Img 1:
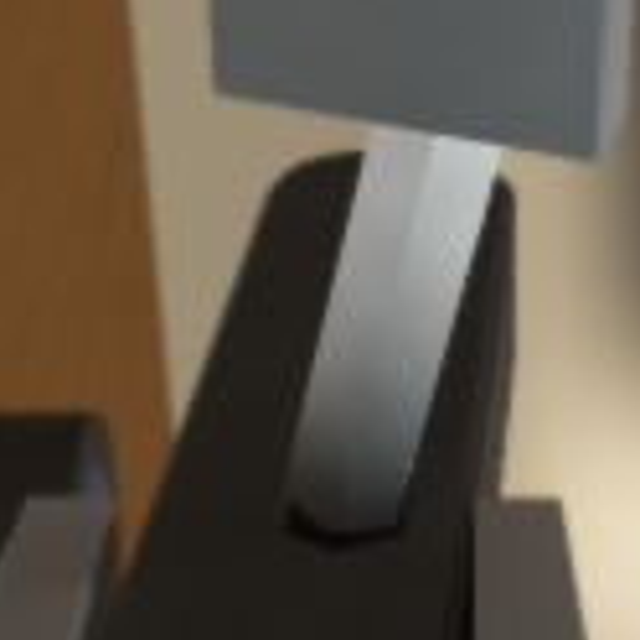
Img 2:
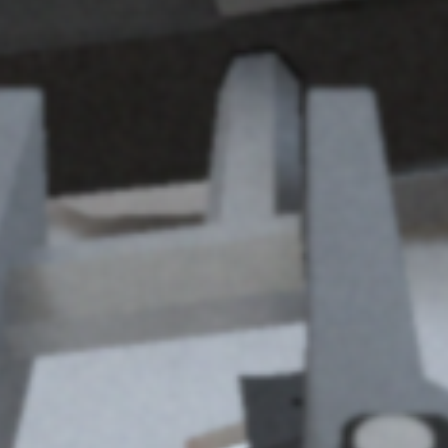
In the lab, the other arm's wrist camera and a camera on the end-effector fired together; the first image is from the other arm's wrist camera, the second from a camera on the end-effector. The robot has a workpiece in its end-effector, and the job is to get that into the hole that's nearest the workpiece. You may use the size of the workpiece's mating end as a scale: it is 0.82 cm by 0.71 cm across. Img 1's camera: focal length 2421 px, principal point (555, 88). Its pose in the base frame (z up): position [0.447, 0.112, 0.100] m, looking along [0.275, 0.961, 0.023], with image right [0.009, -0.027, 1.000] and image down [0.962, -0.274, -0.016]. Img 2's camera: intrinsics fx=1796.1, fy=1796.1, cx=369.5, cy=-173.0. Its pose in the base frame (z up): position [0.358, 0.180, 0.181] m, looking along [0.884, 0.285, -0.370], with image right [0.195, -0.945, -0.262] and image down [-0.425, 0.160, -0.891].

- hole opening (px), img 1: (344, 510)
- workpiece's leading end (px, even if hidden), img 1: (344, 492)
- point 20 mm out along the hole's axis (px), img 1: (338, 210)
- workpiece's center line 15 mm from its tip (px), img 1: (393, 306)
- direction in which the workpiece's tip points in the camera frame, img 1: [-0.24, 0.80, 0.54]
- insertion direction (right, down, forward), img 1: [-0.01, 0.93, 0.36]
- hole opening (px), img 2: (261, 81)
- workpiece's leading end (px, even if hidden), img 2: (259, 87)
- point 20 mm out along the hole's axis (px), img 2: (226, 189)
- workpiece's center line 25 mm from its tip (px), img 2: (256, 161)
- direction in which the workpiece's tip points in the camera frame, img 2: [-0.05, -0.13, 0.99]
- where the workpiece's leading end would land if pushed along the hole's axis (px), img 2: (261, 81)
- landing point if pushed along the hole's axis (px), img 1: (344, 510)
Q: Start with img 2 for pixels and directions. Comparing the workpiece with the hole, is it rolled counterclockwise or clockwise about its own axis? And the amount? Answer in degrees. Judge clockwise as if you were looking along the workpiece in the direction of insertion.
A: clockwise, 4.5°
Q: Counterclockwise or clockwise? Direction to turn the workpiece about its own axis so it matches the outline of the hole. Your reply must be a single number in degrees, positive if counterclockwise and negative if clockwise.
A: 4.5
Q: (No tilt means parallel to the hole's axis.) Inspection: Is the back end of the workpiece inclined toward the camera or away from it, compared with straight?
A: The back end is inclined 17.8° toward the camera.
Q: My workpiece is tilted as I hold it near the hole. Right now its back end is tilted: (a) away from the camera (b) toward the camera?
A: b
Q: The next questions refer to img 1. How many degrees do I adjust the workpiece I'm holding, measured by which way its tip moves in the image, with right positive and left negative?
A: 11.8°
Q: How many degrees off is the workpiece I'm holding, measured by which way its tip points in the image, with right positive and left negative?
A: -11.8°
